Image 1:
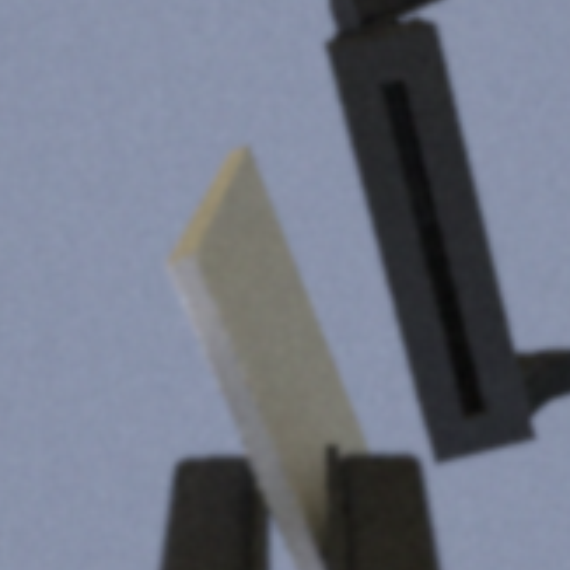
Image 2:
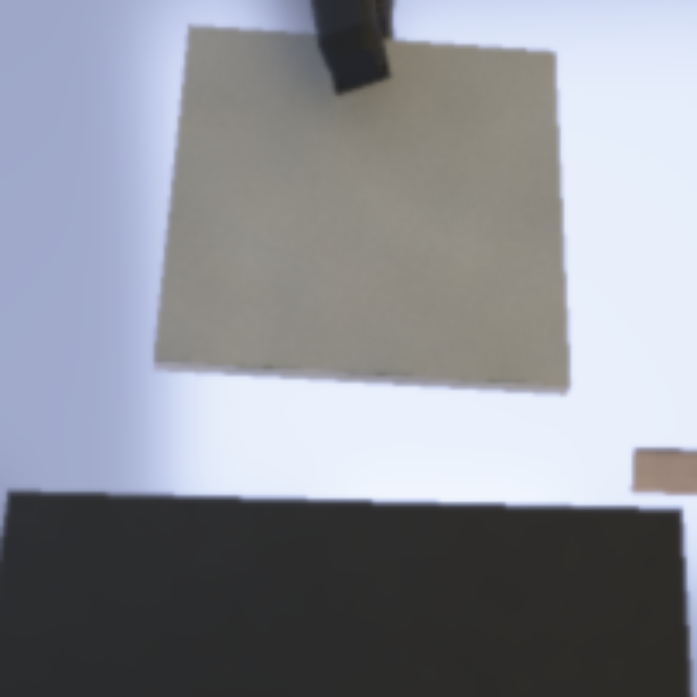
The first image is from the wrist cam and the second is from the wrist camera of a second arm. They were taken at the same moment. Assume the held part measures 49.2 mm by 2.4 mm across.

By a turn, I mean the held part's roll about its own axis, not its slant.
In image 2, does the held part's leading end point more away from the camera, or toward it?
toward
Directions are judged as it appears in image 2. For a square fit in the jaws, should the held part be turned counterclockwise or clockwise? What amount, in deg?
counterclockwise, 20°
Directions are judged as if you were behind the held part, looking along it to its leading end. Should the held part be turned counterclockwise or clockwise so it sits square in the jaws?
clockwise
